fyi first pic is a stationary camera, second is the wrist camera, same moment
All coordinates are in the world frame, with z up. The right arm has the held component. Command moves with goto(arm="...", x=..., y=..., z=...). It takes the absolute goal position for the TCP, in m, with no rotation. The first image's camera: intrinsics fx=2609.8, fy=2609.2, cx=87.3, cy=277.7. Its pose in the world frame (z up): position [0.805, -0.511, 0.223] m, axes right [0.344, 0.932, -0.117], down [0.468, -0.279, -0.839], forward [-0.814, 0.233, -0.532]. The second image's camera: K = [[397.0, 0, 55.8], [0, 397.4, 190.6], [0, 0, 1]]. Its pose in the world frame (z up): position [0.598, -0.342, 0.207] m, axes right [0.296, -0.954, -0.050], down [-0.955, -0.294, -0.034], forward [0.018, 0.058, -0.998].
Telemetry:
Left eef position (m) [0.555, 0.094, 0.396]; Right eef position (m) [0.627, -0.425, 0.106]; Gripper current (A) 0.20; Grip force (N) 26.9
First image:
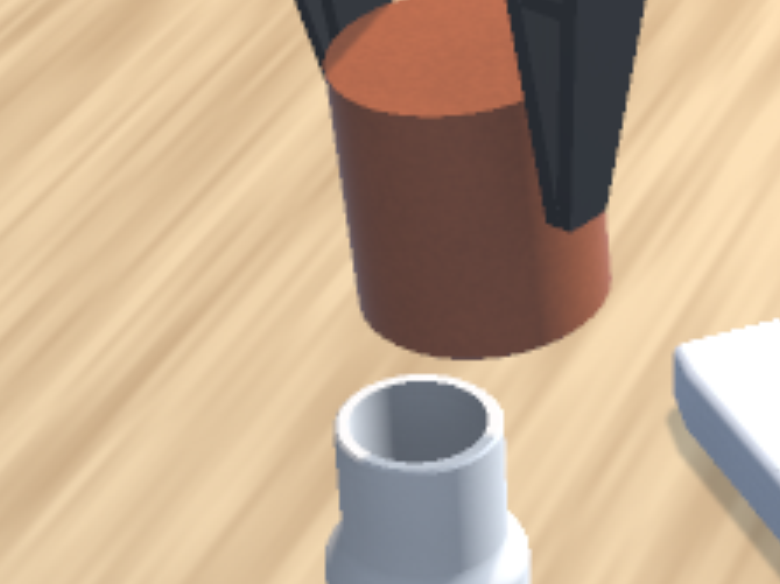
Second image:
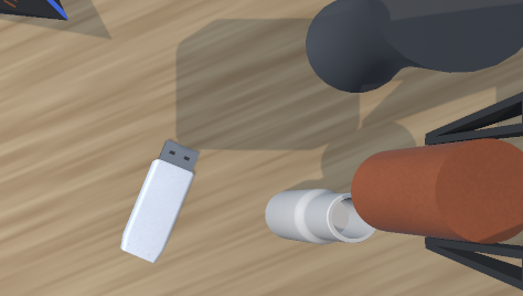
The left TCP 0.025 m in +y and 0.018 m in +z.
goto(arm="left", x=0.555, y=0.119, z=0.414)
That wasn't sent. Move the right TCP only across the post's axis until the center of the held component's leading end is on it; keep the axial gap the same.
goto(arm="right", x=0.620, y=-0.429, z=0.106)
